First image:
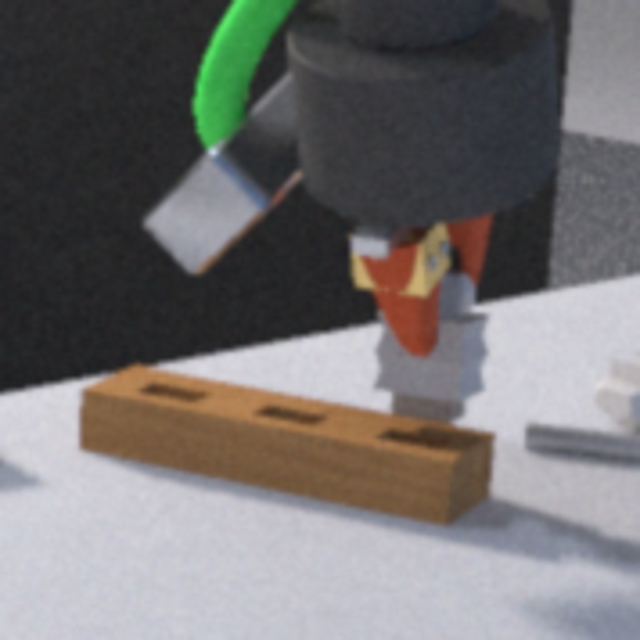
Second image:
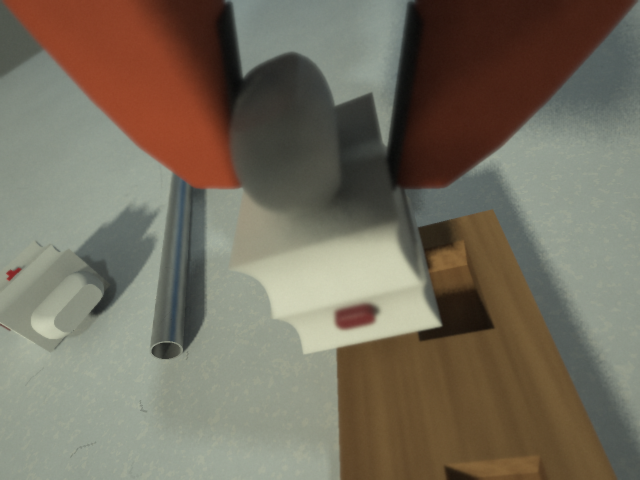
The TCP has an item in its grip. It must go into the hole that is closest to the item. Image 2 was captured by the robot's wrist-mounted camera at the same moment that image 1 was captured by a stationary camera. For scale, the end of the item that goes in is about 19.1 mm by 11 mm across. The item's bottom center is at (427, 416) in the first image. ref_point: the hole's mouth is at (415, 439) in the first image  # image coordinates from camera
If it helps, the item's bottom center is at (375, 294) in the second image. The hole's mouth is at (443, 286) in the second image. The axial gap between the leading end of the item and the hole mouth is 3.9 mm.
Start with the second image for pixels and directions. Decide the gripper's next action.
Swing the item's tail end 3 deg to the right, pivoting on its bottom. Shift the item 12.3 mm to the right. Then slide it straight in.
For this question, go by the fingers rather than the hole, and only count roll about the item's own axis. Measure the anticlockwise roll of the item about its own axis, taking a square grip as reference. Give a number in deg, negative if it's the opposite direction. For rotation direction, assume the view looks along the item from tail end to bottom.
0
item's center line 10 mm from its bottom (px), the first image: (429, 382)
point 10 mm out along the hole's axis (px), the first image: (417, 406)
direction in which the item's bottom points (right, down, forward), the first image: [-0.05, 0.98, 0.18]
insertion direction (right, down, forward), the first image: [-0.05, 0.97, 0.23]
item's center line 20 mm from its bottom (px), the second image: (337, 222)
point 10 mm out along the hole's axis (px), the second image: (435, 252)
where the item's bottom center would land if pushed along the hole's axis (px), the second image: (380, 305)
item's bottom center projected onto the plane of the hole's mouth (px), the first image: (426, 428)
